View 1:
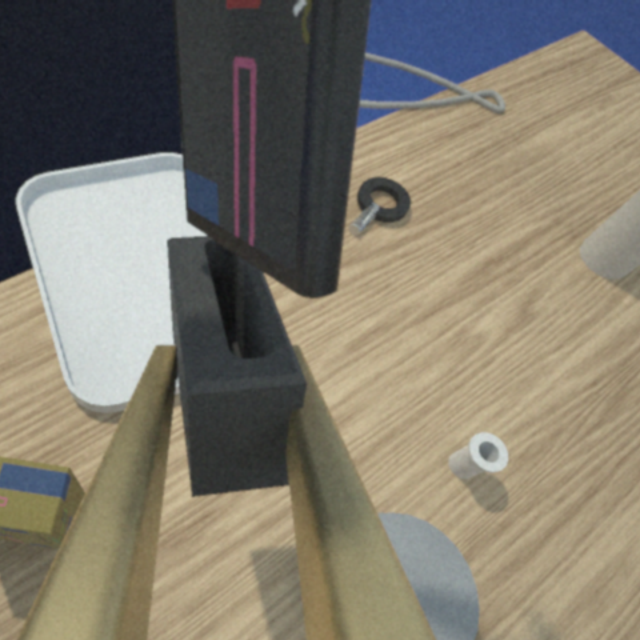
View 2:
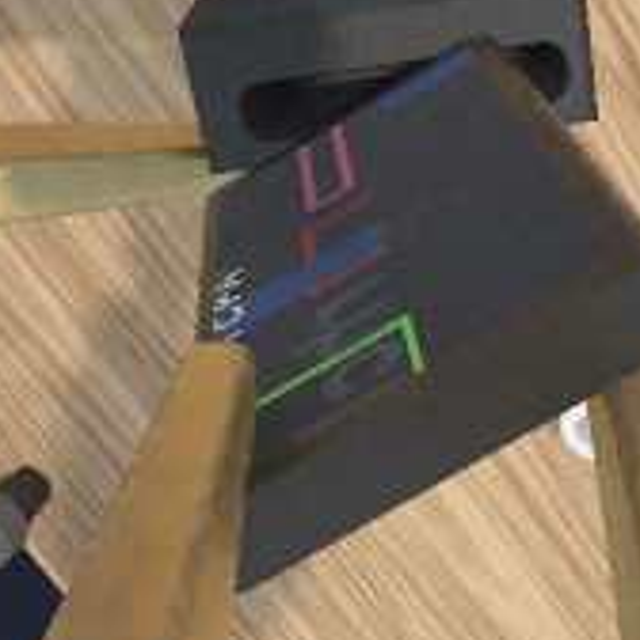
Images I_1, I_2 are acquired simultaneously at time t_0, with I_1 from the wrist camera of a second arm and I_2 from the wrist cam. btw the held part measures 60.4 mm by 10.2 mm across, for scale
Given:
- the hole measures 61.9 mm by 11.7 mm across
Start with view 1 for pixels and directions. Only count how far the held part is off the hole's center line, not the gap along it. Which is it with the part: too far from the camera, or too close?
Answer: Too close to the camera, 8.2 mm.
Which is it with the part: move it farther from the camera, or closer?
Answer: Move it farther from the camera, 8.2 mm.
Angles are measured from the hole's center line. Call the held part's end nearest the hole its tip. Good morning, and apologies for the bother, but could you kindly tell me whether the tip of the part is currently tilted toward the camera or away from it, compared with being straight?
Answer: Toward
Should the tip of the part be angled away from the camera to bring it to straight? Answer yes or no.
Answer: yes
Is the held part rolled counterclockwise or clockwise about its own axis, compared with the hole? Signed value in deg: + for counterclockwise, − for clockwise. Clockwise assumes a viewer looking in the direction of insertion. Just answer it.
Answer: 21
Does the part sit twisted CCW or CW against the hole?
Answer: It sits twisted 21° CCW.
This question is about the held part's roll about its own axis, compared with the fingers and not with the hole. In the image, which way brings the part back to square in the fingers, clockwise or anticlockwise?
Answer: clockwise
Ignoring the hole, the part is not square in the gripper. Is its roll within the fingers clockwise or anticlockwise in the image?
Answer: Anticlockwise
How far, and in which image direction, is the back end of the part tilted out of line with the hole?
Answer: 2° to the left
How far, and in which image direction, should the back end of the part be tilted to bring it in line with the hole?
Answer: 2° to the right
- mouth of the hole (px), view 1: [234, 289]
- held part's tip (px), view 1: [251, 249]
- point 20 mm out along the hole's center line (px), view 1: [236, 224]
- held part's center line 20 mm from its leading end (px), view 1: [252, 167]
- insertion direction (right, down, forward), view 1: [-0.02, 0.75, 0.66]
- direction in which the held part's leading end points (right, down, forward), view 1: [0.01, 0.82, 0.57]
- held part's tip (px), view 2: [356, 139]
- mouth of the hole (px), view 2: [405, 92]
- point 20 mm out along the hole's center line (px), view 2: [403, 123]
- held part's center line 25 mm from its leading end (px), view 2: [367, 178]
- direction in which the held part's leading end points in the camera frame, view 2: [-0.14, -0.42, 0.90]
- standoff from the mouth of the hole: 17.3 mm
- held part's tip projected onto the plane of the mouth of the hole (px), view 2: [360, 112]
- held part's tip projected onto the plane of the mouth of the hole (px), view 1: [248, 306]
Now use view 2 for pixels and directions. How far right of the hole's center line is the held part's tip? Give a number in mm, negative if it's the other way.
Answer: -8.0
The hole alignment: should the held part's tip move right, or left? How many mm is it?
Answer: 8.0 mm right
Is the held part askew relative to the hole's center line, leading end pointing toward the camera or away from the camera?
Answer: away
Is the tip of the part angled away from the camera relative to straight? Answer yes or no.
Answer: yes
